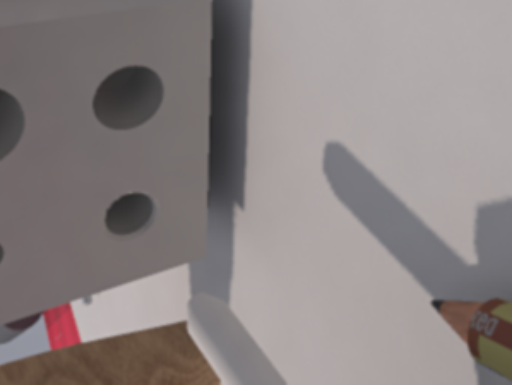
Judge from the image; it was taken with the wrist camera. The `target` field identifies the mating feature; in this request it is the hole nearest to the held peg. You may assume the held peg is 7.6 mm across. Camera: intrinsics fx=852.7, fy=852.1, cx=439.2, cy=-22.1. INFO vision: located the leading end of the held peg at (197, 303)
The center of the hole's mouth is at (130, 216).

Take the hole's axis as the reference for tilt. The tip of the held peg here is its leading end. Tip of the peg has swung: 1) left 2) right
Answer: 1
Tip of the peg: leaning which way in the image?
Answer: Left
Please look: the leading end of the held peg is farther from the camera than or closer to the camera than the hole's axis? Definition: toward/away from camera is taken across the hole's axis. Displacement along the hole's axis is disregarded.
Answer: Farther
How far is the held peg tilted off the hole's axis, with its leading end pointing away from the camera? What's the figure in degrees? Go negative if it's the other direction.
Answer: -1
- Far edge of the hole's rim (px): (140, 231)
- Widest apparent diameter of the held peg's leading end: 26 px
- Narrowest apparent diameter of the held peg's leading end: 17 px
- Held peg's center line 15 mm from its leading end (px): (235, 357)
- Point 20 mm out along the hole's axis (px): (167, 272)
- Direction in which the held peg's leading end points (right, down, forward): [-0.63, -0.32, 0.71]
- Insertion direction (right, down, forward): [-0.60, -0.32, 0.73]
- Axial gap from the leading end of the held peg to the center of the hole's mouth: 30 mm
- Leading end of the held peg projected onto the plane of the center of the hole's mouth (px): (138, 213)
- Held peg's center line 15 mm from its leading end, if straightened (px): (233, 357)
